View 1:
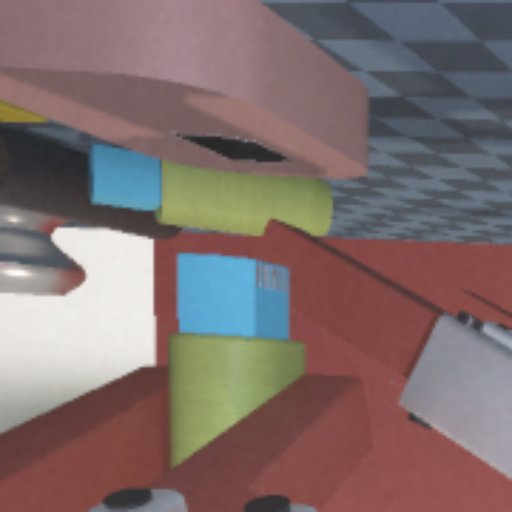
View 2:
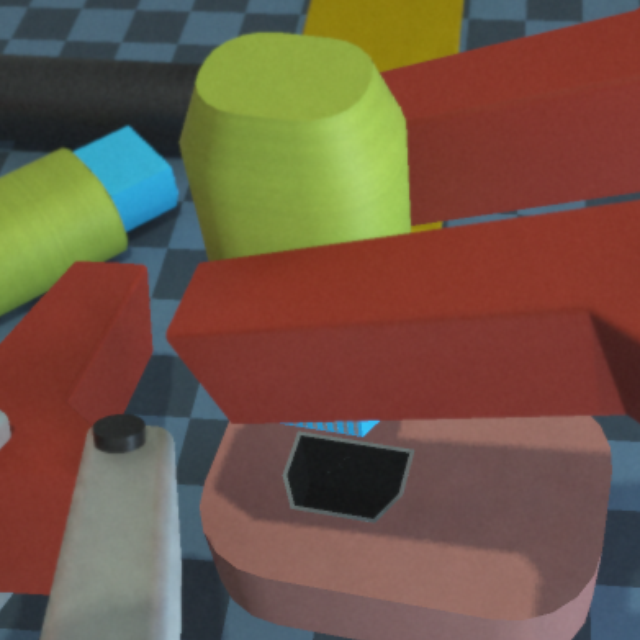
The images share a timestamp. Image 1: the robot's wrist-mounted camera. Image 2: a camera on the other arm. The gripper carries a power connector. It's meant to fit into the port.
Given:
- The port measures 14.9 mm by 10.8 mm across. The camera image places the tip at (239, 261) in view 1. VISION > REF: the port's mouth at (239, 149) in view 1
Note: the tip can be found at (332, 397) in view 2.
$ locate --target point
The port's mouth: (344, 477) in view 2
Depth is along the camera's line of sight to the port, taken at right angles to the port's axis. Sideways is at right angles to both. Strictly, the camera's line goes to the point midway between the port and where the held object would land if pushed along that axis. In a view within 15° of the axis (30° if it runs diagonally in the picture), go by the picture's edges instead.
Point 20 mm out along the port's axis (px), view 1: (240, 283)
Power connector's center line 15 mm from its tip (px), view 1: (240, 359)
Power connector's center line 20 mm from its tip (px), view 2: (314, 277)
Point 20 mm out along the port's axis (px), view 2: (330, 380)
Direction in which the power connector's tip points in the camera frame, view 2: [0.02, 0.62, 0.78]
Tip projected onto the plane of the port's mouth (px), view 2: (344, 476)
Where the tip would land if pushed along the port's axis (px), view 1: (238, 149)
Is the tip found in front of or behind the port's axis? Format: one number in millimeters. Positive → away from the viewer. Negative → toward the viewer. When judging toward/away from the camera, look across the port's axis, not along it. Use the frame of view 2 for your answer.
0.2
